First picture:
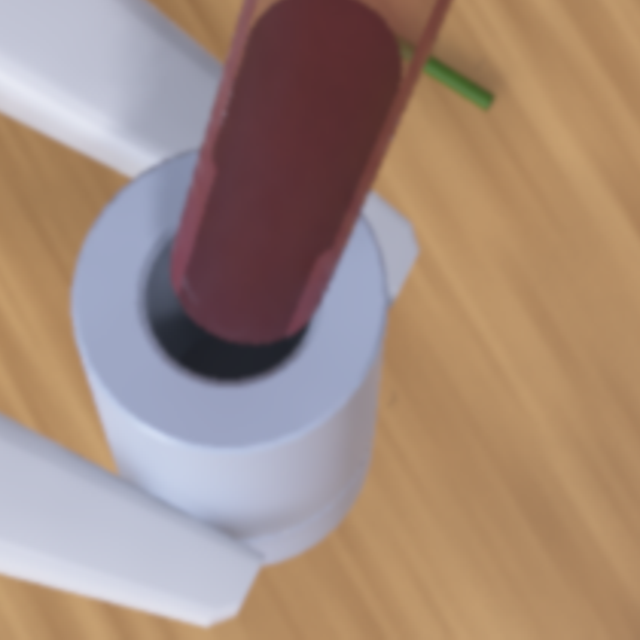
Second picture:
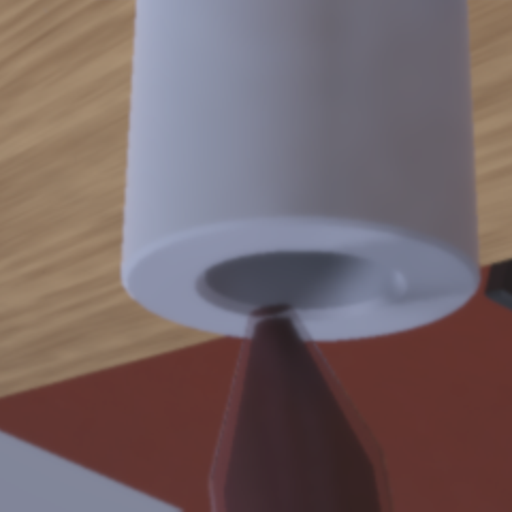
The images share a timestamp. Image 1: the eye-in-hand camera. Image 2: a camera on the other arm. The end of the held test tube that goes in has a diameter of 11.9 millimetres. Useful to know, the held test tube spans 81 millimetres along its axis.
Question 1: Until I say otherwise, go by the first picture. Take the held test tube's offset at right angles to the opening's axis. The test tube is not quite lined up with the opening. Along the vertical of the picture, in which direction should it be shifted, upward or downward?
Upward
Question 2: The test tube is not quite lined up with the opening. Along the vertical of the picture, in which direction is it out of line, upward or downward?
Downward
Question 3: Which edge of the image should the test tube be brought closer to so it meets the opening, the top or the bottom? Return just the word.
top
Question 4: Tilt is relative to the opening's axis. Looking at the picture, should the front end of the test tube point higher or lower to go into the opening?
higher
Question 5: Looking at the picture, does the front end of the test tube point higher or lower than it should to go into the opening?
lower
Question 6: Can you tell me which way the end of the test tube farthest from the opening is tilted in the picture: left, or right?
Right
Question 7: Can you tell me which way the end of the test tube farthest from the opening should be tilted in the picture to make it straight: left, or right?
Left
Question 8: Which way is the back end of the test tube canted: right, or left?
It's canted right.
